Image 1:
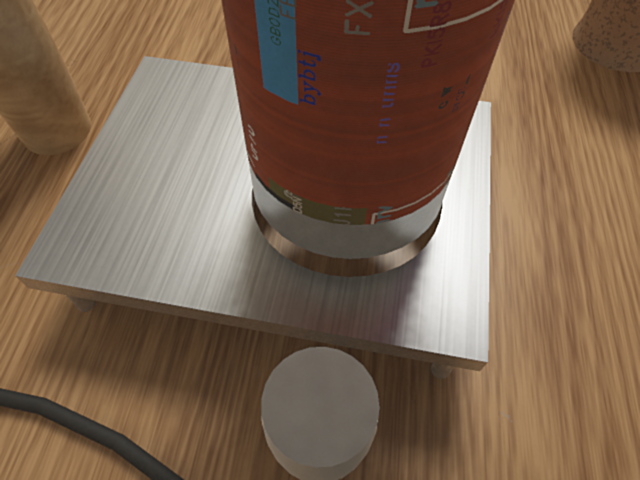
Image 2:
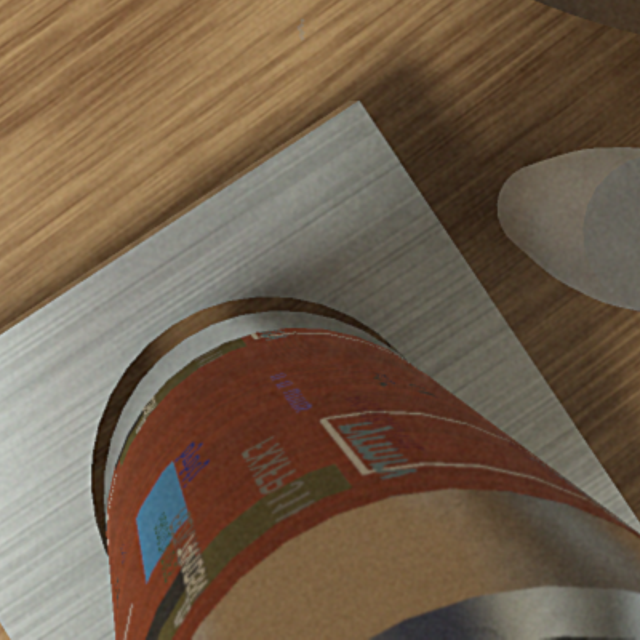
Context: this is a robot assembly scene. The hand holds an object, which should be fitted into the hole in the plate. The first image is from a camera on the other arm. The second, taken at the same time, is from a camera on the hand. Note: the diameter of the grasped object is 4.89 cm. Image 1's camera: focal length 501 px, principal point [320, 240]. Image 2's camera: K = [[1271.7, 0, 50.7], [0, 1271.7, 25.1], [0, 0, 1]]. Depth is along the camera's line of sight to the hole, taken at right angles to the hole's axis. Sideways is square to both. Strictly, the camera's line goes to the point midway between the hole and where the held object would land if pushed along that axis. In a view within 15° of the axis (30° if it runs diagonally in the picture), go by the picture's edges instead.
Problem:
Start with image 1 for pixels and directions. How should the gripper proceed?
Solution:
It's lined up and straight, so push it straight in.
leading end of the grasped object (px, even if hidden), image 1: [347, 181]
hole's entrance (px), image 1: [347, 192]
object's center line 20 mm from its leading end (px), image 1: [352, 124]
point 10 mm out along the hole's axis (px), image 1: [349, 168]
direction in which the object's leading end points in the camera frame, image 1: [-0.01, 0.54, 0.84]
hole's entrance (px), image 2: [271, 479]
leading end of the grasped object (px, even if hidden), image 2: [281, 488]
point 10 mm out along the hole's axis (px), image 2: [283, 500]
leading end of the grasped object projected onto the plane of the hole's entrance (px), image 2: [274, 476]
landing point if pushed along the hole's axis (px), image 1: [346, 194]

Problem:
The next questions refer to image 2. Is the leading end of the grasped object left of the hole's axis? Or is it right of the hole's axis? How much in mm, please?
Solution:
0.6 mm right
